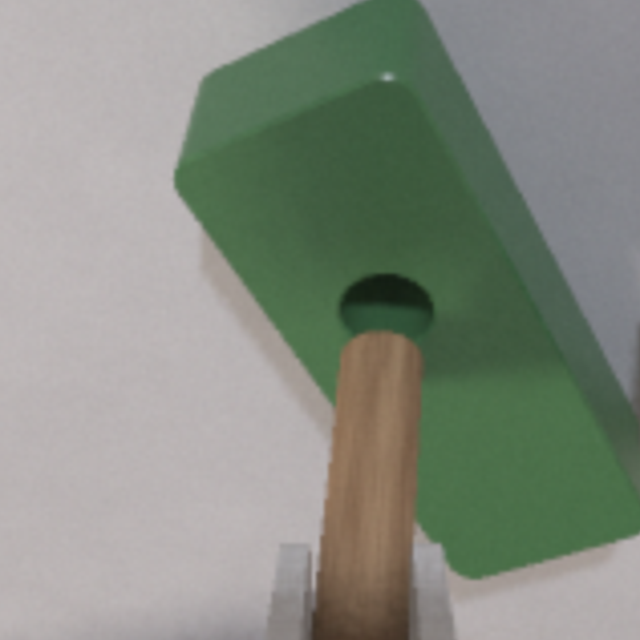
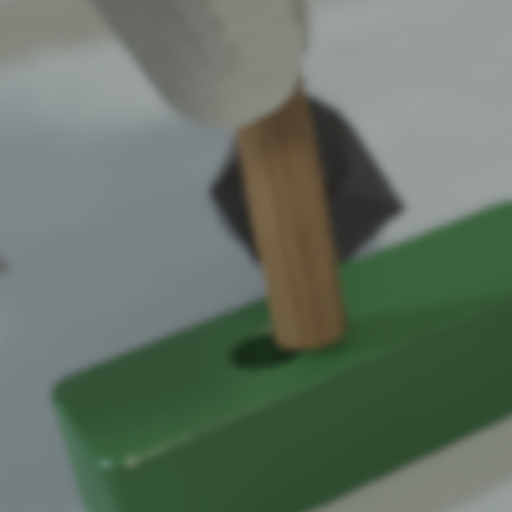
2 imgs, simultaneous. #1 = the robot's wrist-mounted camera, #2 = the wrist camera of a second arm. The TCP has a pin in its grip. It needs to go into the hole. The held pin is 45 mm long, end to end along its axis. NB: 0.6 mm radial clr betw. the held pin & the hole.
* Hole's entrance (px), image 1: [386, 313]
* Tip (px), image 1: [381, 361]
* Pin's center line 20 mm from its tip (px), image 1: [372, 480]
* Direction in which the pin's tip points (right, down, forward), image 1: [0.07, -0.75, 0.66]
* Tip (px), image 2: [311, 330]
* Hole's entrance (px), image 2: [270, 347]
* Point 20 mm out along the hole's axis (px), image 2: [239, 223]
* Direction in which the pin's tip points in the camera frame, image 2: [0.12, 0.93, 0.35]
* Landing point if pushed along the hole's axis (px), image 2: [314, 341]
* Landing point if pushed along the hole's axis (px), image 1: [382, 352]
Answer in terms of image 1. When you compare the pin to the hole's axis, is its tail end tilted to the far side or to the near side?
Far side
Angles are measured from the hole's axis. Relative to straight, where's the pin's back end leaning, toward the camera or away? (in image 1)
It's leaning away from the camera.
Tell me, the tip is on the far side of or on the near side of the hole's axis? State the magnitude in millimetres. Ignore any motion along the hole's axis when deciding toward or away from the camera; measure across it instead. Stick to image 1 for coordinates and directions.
6.5 mm to the far side
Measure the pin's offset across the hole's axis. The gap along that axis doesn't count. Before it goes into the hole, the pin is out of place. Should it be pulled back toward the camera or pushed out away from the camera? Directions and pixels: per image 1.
Pulled back
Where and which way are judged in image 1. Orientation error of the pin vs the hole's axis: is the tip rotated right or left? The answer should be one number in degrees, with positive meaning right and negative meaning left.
0
